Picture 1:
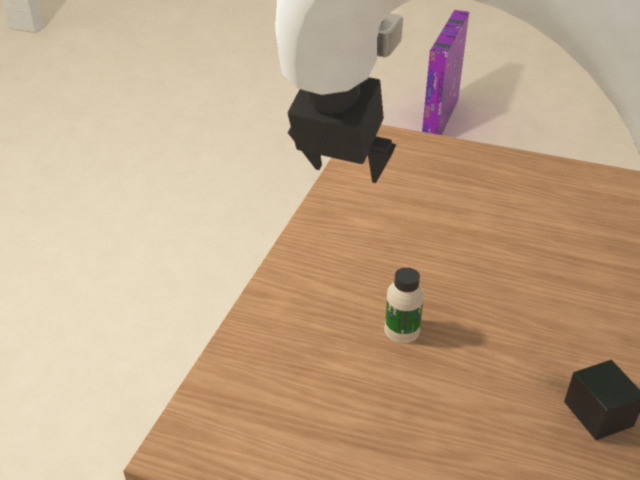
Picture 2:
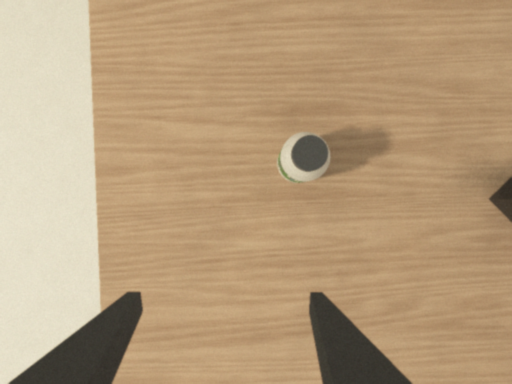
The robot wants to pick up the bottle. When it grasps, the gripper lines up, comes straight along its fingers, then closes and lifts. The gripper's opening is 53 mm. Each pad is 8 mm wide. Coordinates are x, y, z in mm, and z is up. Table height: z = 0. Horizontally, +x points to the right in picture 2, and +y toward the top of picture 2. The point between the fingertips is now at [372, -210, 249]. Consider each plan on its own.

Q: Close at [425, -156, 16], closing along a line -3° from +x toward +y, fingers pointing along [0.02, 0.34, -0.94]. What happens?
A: The body of the gripper hits the bottle on the way in.

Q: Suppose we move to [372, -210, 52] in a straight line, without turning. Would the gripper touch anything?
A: No

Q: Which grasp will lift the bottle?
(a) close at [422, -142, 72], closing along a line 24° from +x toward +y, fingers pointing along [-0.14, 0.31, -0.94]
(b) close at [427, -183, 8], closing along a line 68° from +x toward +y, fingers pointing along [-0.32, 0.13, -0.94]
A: (a)

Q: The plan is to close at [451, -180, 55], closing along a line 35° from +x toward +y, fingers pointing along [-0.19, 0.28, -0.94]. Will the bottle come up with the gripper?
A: No

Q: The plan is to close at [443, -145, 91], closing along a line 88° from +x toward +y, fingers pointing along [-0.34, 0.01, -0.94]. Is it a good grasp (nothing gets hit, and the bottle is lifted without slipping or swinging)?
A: No.

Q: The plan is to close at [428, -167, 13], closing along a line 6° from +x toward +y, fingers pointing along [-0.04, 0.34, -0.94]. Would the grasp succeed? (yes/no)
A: no

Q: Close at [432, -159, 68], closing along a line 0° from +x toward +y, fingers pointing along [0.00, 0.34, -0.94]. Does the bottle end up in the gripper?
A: No

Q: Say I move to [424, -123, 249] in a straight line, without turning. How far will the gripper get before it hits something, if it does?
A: All the way

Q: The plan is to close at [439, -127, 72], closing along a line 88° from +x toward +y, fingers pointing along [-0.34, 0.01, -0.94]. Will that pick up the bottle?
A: No.

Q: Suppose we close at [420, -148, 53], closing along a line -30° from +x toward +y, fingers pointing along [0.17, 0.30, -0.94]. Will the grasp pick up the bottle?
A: Yes.
